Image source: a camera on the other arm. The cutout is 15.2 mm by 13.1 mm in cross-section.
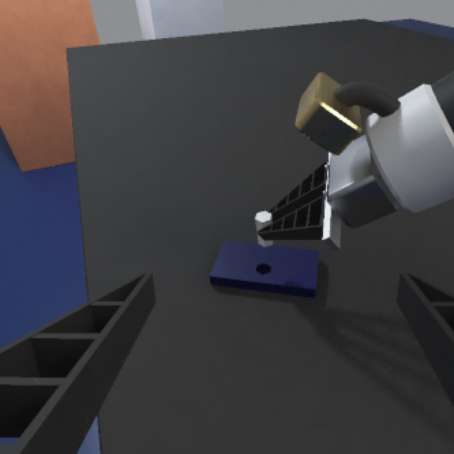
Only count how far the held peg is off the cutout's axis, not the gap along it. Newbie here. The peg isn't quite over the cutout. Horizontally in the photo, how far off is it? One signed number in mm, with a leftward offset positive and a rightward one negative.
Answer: -2.6 mm
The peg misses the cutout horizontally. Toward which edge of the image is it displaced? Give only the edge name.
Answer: right
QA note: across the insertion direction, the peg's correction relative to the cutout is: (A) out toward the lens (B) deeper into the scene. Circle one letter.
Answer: A
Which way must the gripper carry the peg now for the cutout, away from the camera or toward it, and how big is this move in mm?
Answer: Toward the camera, 4.6 mm.
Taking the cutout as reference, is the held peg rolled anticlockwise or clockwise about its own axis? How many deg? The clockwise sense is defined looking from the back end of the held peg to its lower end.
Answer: Can't tell exactly from this view: somewhere between 6.0° clockwise and 23.0° anticlockwise. A closer look or another angle would help.
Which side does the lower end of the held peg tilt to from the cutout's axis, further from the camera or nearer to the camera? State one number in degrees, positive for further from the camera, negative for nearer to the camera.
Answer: 3.5
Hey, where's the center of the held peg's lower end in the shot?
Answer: [266, 241]
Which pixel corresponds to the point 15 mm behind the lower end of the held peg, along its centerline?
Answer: [264, 228]
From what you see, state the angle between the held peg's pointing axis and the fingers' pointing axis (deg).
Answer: 55.5
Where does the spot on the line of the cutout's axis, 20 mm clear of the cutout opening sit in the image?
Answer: [263, 252]
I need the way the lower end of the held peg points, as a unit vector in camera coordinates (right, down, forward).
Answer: [0.09, 0.76, 0.65]
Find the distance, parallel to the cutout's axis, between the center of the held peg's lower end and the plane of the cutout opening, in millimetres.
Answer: 29.8 mm
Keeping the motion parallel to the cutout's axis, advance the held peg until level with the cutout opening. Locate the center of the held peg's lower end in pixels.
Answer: [266, 265]
